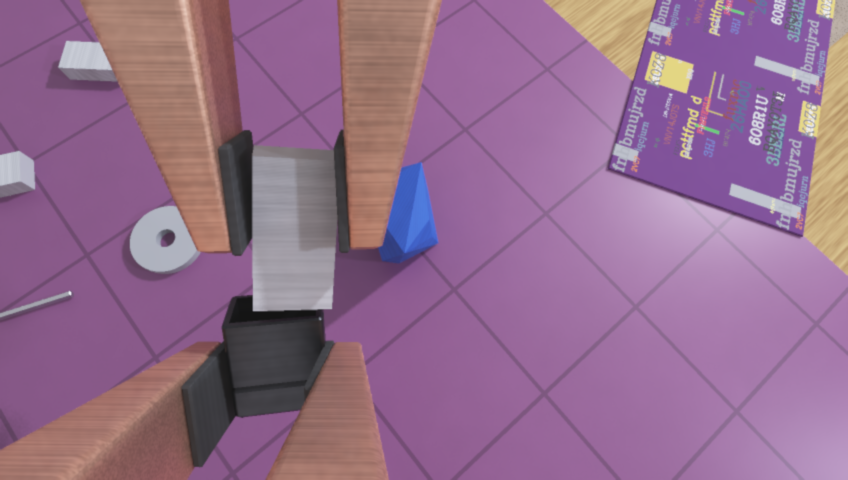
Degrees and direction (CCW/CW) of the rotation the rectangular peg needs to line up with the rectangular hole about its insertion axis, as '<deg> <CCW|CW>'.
4 CW

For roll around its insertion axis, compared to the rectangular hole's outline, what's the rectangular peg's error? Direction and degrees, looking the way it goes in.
Counterclockwise 4°

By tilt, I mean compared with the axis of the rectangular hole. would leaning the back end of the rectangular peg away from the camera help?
yes

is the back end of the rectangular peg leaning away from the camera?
no

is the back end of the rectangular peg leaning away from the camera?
no

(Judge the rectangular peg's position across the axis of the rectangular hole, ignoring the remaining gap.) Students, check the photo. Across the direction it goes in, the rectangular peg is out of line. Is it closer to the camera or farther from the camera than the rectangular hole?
Closer

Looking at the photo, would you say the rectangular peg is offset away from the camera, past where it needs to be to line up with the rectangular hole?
No

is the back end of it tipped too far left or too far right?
right

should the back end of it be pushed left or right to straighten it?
left

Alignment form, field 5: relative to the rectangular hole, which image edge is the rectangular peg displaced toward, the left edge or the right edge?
Right edge

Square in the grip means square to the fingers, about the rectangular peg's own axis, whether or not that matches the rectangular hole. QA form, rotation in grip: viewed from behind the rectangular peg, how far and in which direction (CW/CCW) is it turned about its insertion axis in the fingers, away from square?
10° CCW

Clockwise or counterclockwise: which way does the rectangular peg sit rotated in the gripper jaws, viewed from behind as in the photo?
Counterclockwise

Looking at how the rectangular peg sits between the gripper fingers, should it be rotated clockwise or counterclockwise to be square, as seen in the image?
Clockwise
